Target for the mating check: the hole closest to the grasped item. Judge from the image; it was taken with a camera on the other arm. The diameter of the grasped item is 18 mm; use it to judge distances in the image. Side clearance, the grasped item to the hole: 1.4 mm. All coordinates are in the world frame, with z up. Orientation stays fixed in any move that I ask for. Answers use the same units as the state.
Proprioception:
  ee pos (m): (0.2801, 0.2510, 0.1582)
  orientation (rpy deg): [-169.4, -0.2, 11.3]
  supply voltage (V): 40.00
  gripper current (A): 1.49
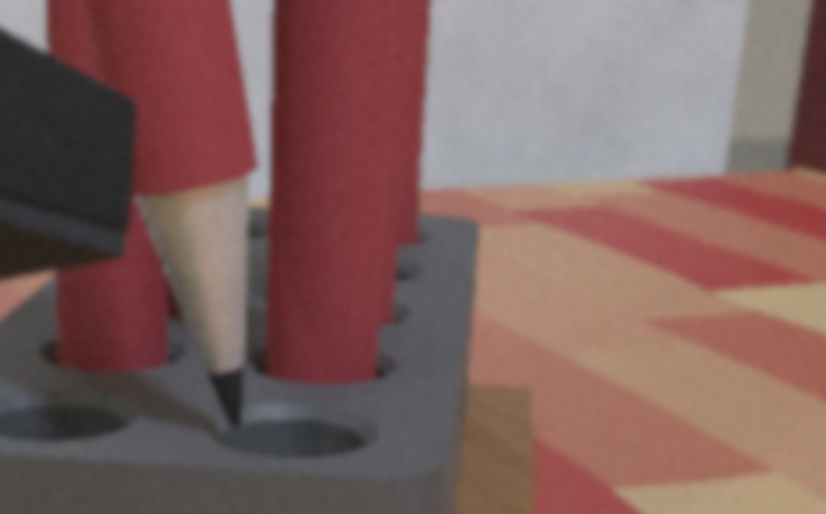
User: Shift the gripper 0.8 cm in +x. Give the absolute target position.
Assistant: (0.2881, 0.2510, 0.1582)
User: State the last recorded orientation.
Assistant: [-169.4, -0.2, 11.3]
